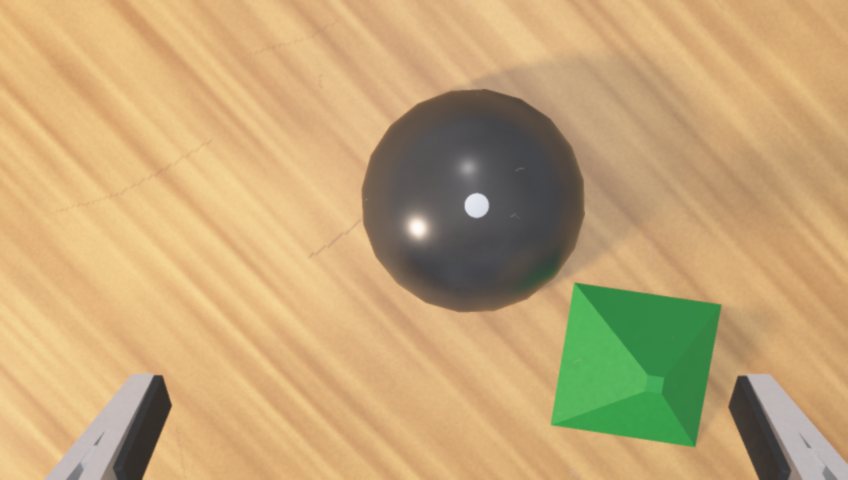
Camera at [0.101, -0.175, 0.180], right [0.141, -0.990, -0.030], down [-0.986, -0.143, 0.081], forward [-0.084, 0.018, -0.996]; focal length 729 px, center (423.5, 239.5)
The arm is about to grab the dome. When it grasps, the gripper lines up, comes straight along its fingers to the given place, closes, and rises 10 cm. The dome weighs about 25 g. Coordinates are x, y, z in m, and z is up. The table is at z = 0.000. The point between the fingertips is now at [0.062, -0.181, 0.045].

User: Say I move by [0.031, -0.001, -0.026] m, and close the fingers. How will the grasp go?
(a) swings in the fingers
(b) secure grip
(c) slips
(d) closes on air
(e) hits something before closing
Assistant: c
